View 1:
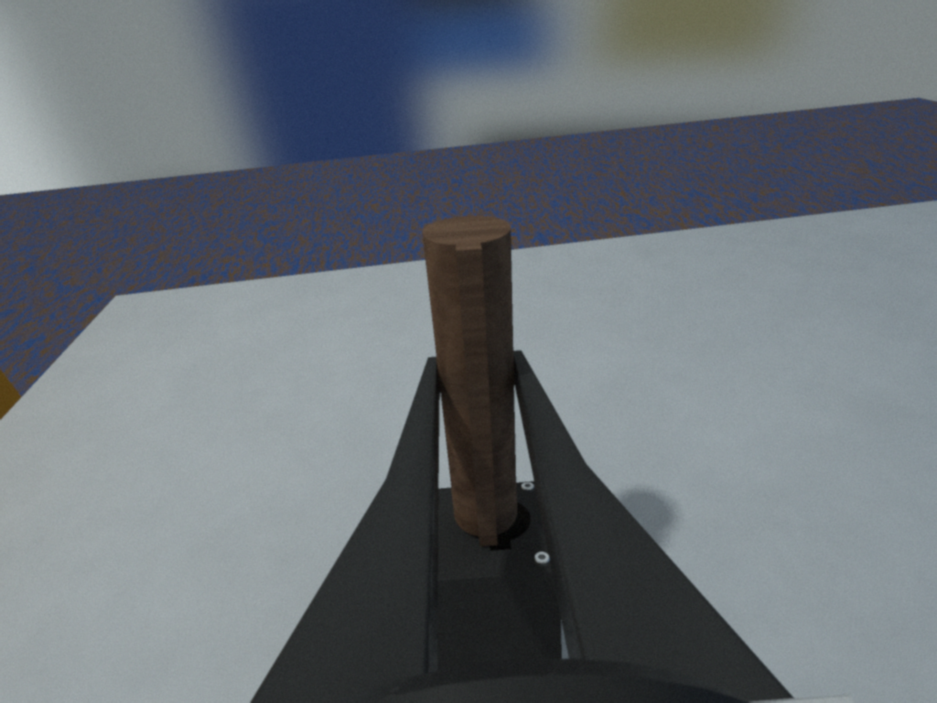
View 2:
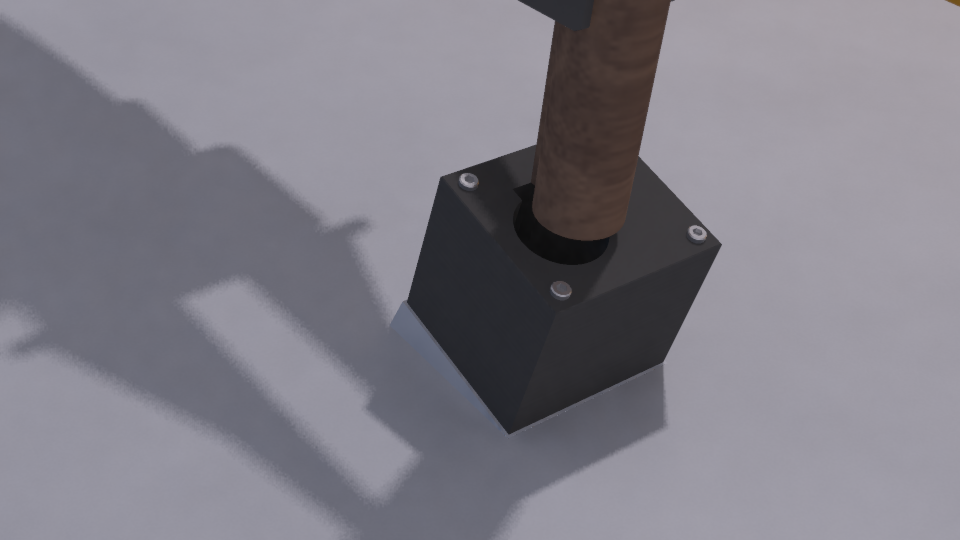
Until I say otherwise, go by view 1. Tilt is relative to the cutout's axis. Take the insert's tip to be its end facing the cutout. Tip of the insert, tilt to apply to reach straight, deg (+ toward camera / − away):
10.2°
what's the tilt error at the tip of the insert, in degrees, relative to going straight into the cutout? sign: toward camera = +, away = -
-10.2°
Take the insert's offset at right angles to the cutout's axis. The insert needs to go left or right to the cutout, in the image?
Right
